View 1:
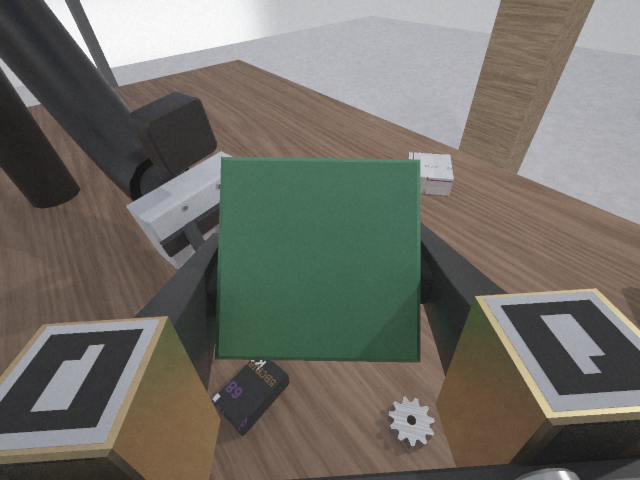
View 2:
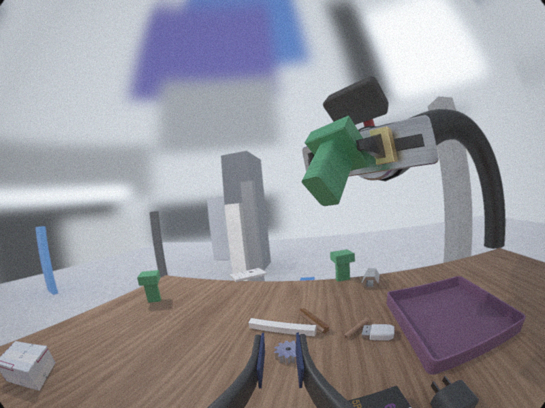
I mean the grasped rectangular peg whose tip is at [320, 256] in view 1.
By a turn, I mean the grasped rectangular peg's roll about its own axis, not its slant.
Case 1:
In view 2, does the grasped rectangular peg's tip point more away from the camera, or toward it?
Toward
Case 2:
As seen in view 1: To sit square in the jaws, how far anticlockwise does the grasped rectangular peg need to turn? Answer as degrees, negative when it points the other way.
4
